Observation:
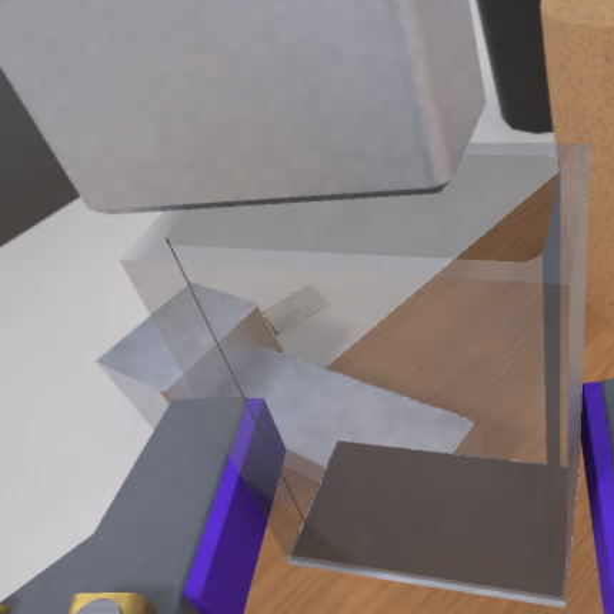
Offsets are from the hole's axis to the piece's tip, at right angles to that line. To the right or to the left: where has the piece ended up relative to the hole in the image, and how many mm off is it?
To the left, 5.0 mm

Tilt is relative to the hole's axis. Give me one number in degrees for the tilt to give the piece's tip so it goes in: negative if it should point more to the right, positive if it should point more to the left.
+4°

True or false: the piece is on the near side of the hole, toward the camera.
False

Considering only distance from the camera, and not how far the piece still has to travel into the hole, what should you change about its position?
Move it closer to the camera

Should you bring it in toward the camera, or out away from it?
In toward the camera

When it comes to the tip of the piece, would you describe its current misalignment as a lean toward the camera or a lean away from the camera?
Toward
